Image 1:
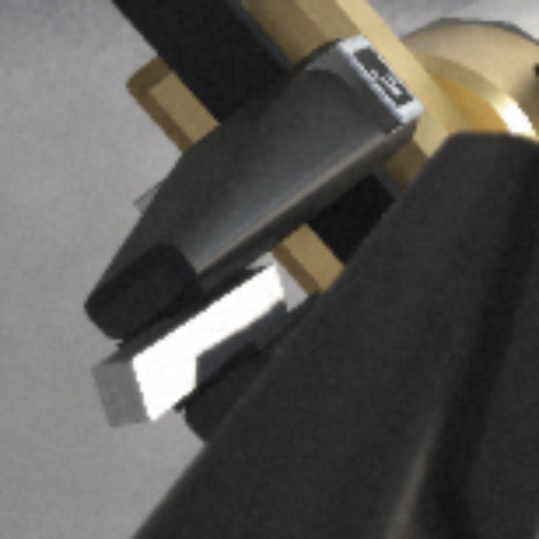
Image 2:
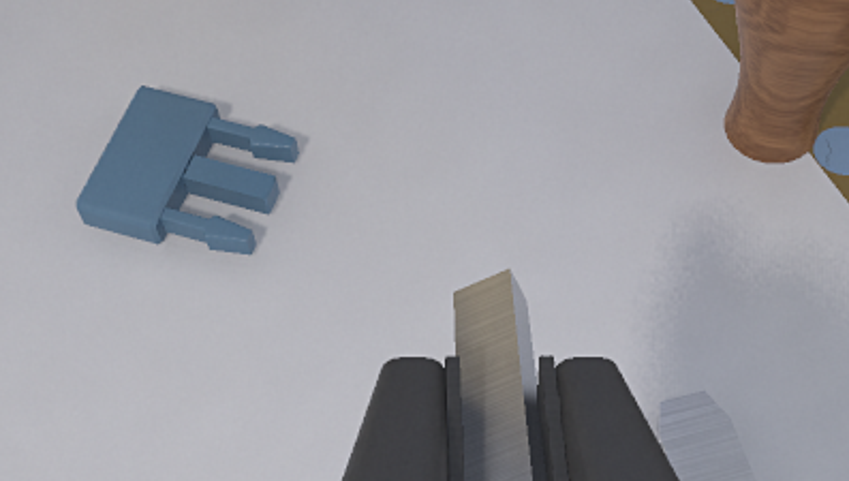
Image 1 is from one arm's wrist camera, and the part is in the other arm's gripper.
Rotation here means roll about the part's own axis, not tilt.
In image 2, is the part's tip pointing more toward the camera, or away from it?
Away
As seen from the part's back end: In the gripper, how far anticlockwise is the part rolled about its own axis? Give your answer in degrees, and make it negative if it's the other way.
26.5
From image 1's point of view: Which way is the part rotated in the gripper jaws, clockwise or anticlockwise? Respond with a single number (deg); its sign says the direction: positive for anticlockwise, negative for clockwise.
-26.5
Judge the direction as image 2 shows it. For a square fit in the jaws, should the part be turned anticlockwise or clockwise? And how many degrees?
Clockwise, 26.5°
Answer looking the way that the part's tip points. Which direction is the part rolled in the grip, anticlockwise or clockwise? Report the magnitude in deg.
Anticlockwise, 26.5°
